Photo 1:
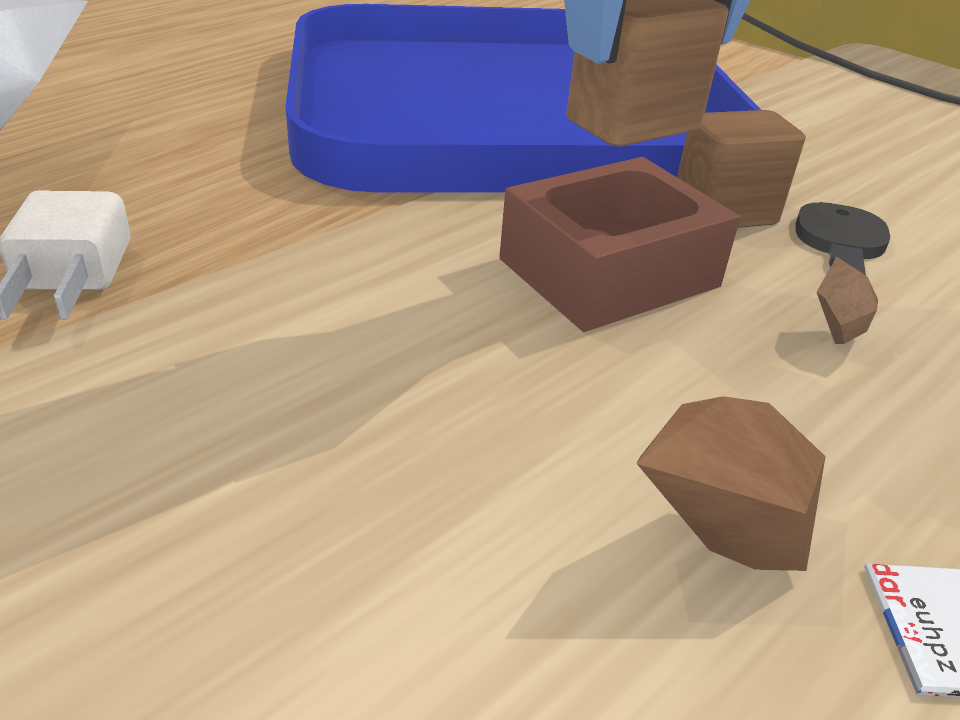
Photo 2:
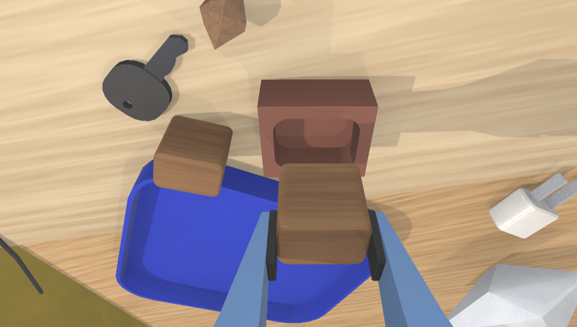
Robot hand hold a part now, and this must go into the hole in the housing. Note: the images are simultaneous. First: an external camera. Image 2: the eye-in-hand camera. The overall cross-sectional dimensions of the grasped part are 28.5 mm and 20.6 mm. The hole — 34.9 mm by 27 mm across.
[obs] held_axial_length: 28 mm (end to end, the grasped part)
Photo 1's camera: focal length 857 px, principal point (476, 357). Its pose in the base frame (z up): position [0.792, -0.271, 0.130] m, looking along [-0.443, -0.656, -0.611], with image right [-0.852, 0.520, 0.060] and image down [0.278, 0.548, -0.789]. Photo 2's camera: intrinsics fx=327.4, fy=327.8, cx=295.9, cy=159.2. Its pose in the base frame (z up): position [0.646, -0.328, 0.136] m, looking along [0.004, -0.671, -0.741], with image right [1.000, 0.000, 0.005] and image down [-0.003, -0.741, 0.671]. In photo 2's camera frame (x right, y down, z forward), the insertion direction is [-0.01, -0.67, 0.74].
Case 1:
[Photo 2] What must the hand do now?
It's lined up and straight, so guide it straight in.
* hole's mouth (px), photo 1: (622, 201)
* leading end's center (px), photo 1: (633, 123)
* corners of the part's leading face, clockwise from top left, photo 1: (564, 117), (650, 101), (702, 129), (614, 147)
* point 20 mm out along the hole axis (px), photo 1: (635, 125)
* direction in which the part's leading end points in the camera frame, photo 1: [-0.07, 0.79, 0.61]
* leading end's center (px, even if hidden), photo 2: (318, 182)
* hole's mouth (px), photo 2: (315, 145)
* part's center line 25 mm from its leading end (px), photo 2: (322, 239)
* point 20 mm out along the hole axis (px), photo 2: (318, 180)
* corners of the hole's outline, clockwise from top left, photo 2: (272, 119), (362, 118), (353, 168), (275, 169)
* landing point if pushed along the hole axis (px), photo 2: (315, 147)
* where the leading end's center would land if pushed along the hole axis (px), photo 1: (619, 199)
